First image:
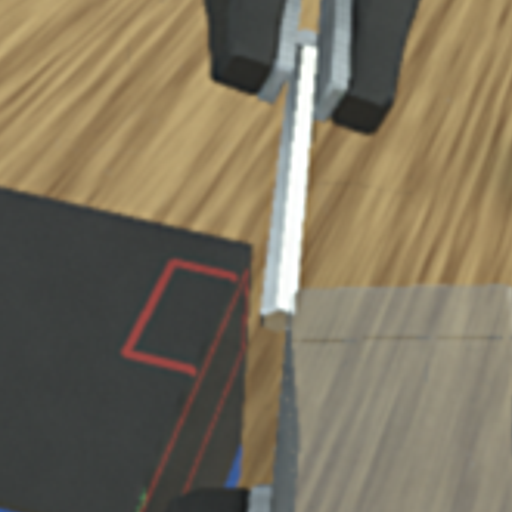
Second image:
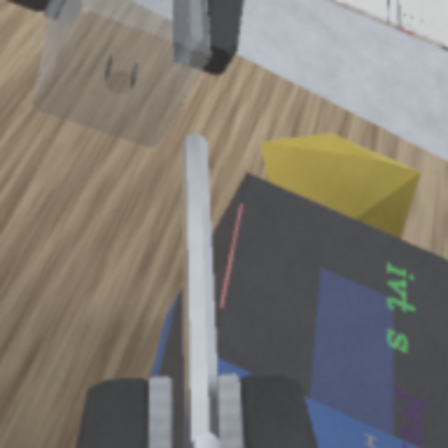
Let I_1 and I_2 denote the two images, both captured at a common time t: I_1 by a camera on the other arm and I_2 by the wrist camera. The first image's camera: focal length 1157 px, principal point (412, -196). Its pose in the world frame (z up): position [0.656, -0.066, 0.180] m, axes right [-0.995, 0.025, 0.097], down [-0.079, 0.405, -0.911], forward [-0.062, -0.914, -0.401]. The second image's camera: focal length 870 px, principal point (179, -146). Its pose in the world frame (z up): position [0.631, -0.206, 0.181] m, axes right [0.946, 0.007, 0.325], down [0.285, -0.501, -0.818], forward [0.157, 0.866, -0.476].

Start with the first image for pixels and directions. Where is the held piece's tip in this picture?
(277, 321)
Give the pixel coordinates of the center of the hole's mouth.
(405, 361)
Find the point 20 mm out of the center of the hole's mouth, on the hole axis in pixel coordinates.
(402, 168)
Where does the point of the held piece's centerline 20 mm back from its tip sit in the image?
(294, 145)
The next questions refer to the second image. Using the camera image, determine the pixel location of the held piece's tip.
(194, 141)
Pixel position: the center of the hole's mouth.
(120, 82)
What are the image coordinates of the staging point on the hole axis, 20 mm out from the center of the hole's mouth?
(110, 219)
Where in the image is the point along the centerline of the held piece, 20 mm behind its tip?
(198, 296)
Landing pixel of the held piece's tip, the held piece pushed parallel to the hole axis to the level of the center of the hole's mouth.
(193, 113)
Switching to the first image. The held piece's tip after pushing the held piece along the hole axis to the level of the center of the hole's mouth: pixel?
(272, 372)
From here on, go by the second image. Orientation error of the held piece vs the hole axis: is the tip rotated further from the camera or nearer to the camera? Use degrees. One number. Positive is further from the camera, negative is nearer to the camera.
-1
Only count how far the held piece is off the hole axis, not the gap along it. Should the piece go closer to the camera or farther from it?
Closer
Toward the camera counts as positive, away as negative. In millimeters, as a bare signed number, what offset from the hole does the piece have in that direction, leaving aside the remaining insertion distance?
-4.9
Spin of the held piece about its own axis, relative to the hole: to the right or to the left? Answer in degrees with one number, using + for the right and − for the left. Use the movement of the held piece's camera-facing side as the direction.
-3
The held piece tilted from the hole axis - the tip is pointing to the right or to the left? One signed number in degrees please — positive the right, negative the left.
0
